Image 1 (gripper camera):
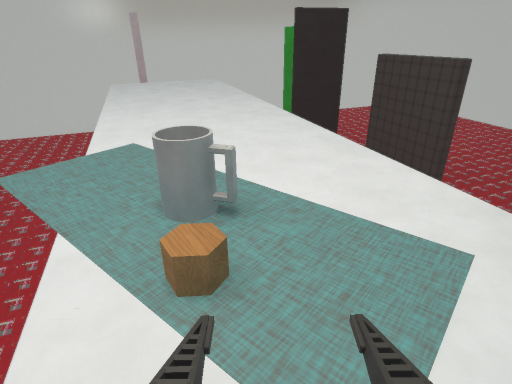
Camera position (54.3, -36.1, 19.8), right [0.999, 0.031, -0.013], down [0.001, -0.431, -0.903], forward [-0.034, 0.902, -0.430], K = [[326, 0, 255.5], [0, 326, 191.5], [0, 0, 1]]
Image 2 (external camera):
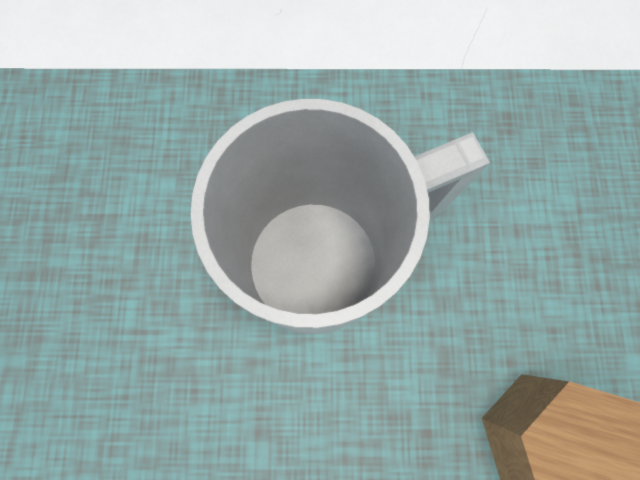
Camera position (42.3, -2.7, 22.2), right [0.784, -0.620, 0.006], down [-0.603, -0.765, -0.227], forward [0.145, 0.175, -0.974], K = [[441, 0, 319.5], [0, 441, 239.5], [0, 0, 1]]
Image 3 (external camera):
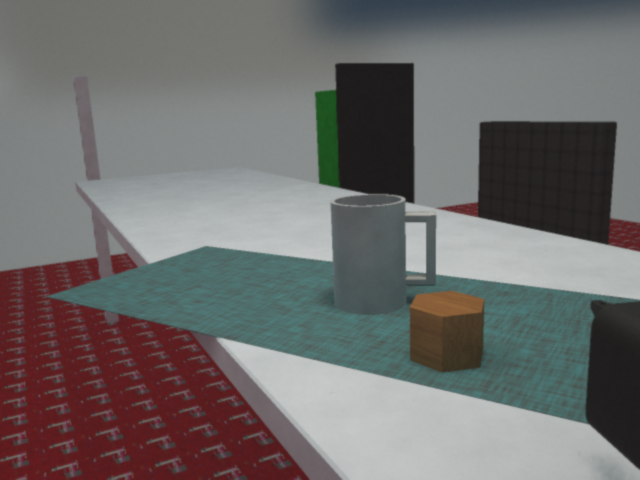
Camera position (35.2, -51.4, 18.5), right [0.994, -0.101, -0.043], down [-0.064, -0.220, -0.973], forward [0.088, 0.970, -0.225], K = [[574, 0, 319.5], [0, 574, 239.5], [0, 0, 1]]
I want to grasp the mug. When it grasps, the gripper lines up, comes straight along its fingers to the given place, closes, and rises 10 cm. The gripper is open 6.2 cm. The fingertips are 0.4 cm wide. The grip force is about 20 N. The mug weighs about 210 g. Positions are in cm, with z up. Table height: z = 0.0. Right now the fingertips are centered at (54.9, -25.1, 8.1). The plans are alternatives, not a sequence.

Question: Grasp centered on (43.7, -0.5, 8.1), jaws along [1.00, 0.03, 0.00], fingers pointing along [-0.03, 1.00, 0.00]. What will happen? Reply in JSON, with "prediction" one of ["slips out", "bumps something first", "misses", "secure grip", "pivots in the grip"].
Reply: {"prediction": "bumps something first"}

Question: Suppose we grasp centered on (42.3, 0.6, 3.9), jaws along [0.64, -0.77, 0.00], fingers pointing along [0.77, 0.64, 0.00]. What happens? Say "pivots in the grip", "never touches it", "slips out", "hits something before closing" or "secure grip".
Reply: hits something before closing

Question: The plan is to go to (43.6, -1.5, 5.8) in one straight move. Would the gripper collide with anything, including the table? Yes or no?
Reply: Yes

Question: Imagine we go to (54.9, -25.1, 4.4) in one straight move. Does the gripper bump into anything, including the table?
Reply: No.

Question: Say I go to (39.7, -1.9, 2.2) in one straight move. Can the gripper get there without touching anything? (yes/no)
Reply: no

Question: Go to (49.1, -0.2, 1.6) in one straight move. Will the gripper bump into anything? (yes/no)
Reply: yes
